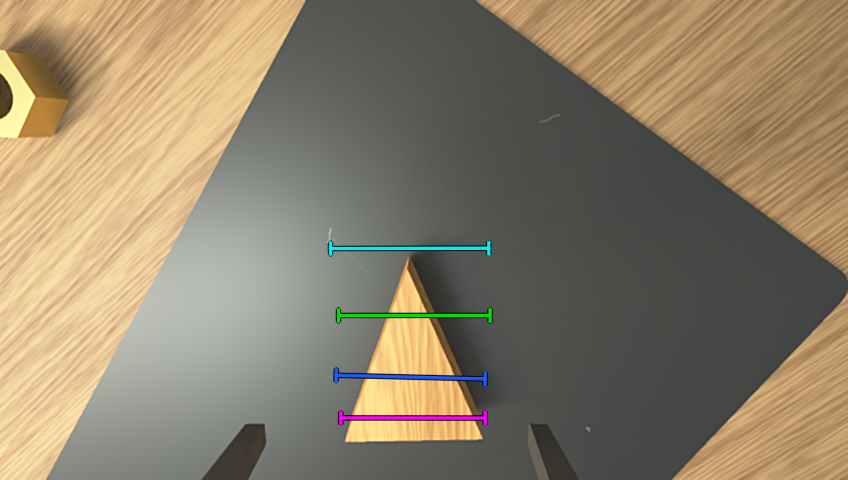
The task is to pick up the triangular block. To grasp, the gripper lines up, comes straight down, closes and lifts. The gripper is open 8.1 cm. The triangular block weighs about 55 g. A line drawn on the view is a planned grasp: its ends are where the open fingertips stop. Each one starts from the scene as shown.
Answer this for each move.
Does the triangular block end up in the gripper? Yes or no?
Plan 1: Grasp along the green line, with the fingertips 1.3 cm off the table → Yes
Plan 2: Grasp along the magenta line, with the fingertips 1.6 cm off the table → Yes
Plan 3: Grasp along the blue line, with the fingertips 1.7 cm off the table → Yes
